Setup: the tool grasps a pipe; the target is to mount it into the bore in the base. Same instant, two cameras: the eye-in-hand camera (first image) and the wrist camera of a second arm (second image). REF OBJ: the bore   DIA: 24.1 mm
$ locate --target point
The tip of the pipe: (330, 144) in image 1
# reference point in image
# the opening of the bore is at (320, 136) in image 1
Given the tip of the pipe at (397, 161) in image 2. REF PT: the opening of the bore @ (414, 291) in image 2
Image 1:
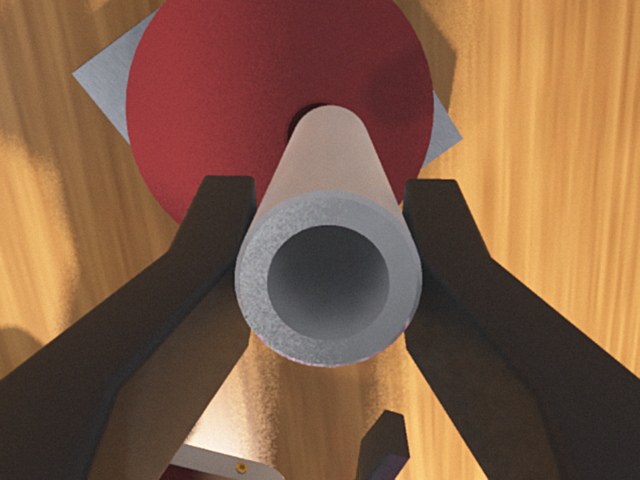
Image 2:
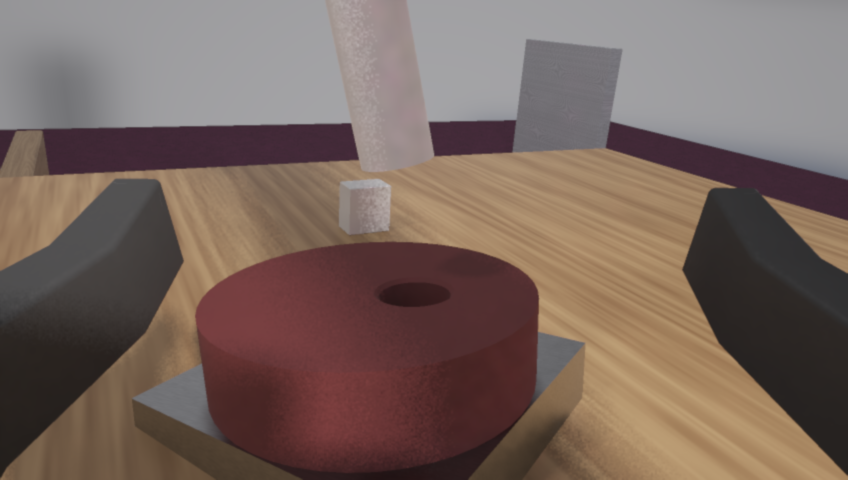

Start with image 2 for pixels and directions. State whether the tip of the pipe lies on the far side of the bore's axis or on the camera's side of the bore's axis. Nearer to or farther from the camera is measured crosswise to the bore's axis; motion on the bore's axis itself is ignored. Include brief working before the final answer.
Tip at (397, 161), bore at (414, 291)
Gap along the axis ≈ 43.1 mm
Pushed straight in, it lands at (402, 288)
Its miss has a component of 3.0 px away from the camera
Scale that way ≈ 1.09 px/mm
Offset = 3.0 / 1.09 = 2.8 mm
So: Far side

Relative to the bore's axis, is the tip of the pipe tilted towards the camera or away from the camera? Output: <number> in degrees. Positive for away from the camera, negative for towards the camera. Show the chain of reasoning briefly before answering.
If it were straight, the pipe would be seen about 81° from end-on
It's seen about 79° from end-on
Its tail end leans 81 - 79 = 2° towards the camera, so its tip points away from the camera
So: 2

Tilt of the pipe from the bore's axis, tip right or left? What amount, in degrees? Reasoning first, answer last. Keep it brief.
Tip at (397, 161)
30 mm back along its center line: (378, 65)
If it were straight, that would be at (394, 63)
The difference has a component of 15.4 px left
At about 3.31 px/mm, that's 15.4 / 3.31 = 4.7 mm
Its tail end leans asin(4.7 / 30) = 9° that way, so its tip points right
So: 9 degrees right
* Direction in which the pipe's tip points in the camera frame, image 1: [0.02, -0.27, 0.96]
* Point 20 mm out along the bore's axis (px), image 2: (412, 233)
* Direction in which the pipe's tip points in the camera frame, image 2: [0.18, 0.93, 0.32]
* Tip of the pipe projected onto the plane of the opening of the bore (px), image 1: (312, 125)
